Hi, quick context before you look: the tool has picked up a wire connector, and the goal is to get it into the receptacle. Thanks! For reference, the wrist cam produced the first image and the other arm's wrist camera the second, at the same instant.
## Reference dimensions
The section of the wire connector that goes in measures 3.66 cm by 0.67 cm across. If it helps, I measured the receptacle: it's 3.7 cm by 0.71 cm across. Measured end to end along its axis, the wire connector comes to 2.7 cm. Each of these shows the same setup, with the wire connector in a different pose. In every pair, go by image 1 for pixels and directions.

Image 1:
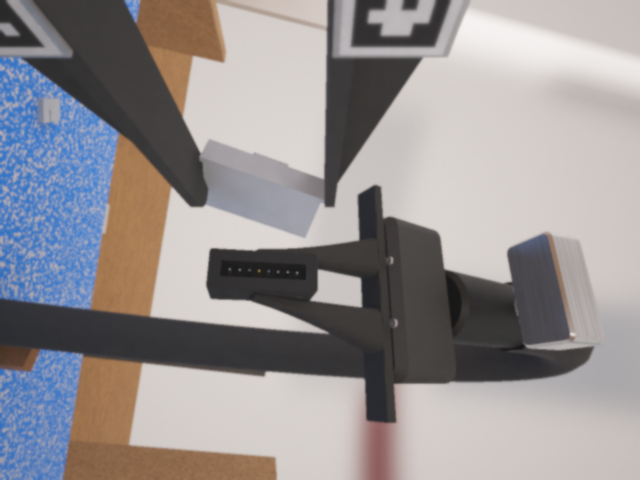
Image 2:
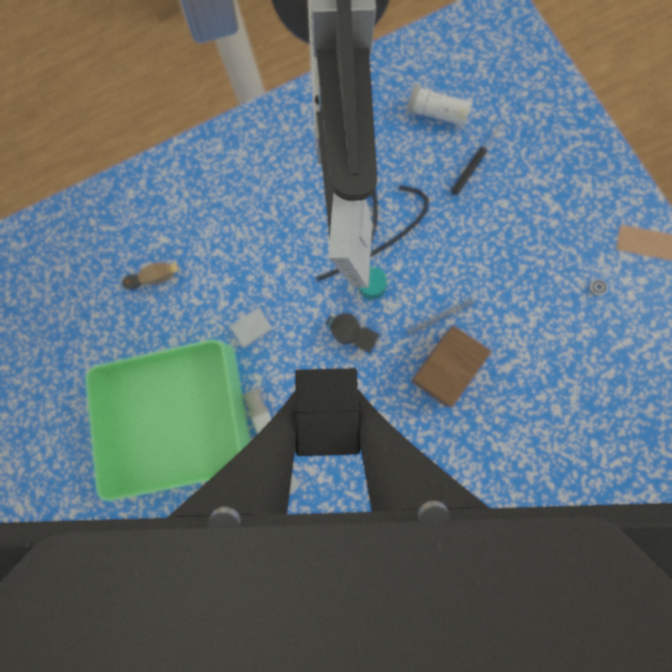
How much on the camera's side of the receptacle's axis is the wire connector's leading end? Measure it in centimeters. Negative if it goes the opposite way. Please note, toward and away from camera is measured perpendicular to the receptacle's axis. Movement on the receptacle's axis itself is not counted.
-0.94
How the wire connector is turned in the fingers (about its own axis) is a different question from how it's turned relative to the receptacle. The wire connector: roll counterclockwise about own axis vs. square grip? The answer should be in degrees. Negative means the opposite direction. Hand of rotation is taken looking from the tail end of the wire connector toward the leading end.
-14
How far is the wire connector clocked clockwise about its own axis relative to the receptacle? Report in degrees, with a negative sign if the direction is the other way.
16
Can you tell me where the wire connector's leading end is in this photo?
[258, 214]

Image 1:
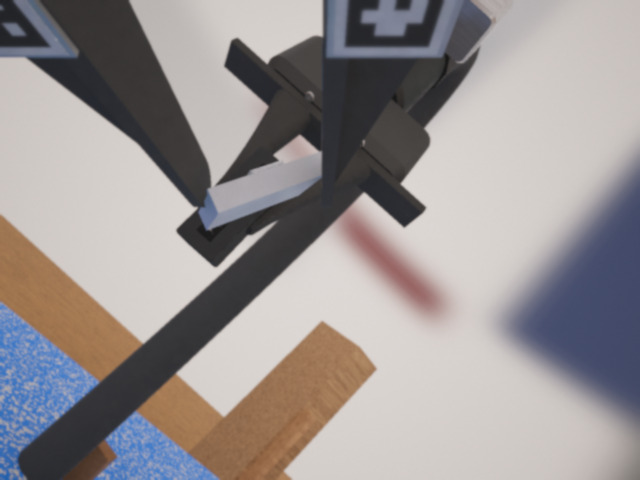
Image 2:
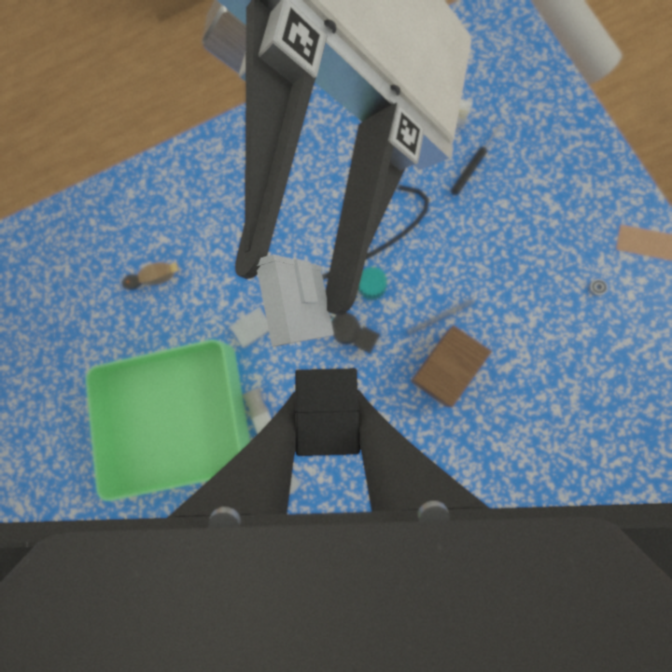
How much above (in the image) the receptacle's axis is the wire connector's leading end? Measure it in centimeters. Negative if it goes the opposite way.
-0.38
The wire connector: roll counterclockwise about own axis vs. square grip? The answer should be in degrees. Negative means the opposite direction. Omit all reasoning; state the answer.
27
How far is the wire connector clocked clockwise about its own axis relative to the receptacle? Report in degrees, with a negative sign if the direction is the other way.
23
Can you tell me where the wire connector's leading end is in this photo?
[251, 203]
